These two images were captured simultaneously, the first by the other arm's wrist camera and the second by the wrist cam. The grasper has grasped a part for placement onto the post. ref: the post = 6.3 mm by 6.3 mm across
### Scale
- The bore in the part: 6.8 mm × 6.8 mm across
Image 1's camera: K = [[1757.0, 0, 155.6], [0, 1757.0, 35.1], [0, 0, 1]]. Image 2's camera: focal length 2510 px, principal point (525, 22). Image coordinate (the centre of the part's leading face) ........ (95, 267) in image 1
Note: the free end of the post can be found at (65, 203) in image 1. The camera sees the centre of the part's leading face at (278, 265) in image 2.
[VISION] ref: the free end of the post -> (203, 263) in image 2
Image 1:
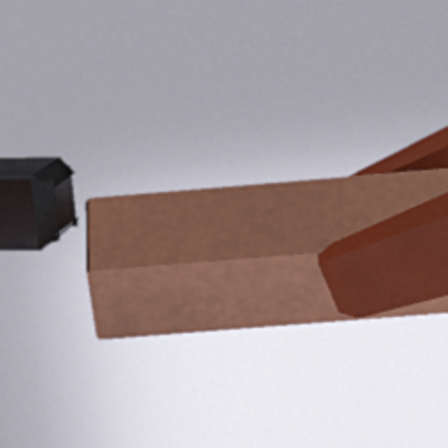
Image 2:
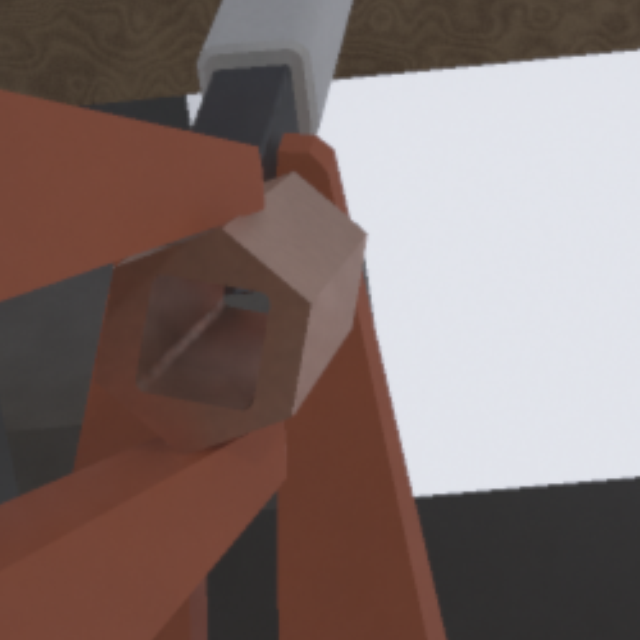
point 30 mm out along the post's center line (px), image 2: (129, 484)
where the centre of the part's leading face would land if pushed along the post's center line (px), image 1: (74, 266)
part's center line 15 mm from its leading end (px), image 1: (278, 252)
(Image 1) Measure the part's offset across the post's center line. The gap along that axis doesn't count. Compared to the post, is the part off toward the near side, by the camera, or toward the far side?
Toward the far side, 1.9 mm.
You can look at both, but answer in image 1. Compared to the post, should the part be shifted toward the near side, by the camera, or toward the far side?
Toward the near side, 1.9 mm.
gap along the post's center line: 1.9 mm
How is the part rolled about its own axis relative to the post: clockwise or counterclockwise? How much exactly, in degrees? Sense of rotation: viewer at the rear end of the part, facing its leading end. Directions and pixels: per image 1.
clockwise, 15°
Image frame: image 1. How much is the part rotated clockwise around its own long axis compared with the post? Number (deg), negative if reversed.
15
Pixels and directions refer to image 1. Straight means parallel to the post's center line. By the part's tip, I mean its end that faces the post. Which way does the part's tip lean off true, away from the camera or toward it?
Toward
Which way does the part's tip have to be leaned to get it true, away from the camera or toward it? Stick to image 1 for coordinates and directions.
Away
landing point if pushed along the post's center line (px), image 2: (281, 253)
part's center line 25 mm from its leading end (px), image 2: (217, 327)
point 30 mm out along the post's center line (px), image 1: (430, 202)
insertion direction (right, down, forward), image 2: [0.02, -0.33, 0.94]
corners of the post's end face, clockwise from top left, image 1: (49, 181), (74, 164), (81, 224), (56, 243)
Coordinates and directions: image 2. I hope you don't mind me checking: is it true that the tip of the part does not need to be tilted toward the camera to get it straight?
No
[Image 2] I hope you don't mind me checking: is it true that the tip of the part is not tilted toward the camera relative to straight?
Yes
